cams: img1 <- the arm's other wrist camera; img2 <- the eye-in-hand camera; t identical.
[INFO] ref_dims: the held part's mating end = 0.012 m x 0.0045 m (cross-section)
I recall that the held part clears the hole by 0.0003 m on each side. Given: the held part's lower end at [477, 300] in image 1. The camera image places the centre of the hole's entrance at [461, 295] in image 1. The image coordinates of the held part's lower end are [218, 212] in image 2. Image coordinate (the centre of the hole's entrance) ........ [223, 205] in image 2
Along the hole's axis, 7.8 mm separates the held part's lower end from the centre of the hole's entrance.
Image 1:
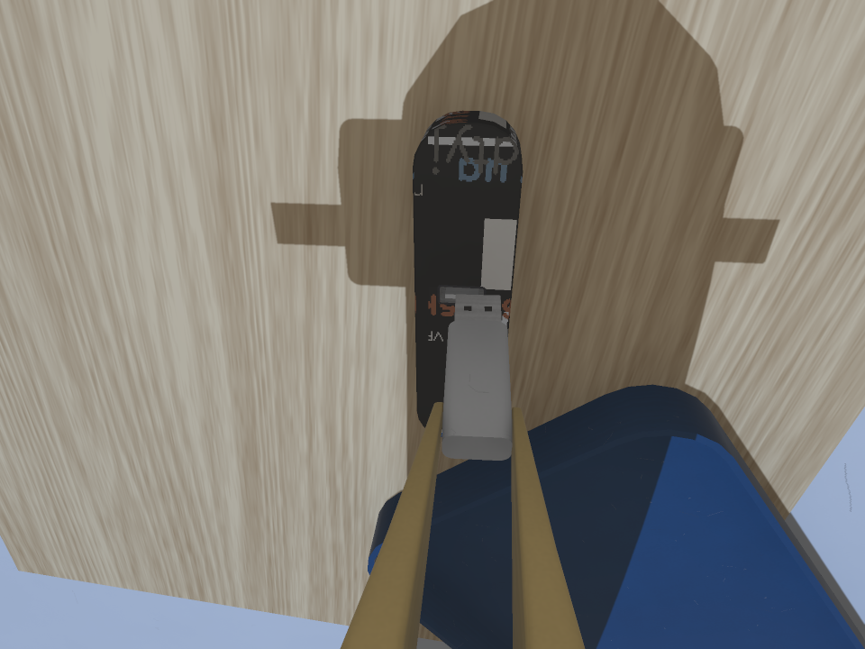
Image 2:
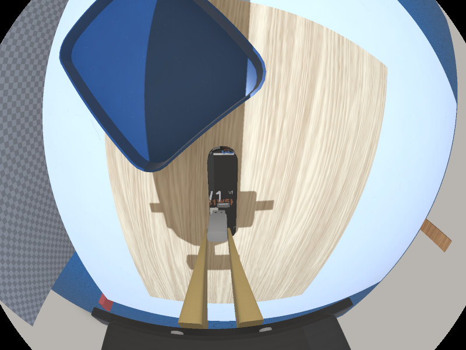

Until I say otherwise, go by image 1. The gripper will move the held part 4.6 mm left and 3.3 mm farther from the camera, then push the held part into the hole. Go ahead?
No. Swing the held part's tail end 3° left and 12° closer to the camera, pivoting on its tip. Then make that move, and push it straight in.

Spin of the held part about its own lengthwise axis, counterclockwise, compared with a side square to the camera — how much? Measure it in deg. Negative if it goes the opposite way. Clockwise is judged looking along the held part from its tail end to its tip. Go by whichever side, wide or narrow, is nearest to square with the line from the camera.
-2
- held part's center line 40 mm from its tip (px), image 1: [476, 423]
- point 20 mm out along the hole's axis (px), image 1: [456, 333]
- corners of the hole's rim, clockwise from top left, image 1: [439, 286], [484, 288], [483, 304], [439, 302]
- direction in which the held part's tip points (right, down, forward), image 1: [0.06, -0.70, 0.71]
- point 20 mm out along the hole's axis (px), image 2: [224, 217]
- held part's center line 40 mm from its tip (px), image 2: [217, 232]
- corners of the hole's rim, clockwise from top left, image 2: [217, 203], [229, 202], [229, 207], [217, 207]
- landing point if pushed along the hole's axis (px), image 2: [218, 207]
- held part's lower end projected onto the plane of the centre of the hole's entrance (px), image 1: [478, 287]

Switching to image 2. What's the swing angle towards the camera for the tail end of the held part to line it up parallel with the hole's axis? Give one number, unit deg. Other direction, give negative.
-13

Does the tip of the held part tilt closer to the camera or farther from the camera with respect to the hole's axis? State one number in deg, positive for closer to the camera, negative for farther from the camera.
-13
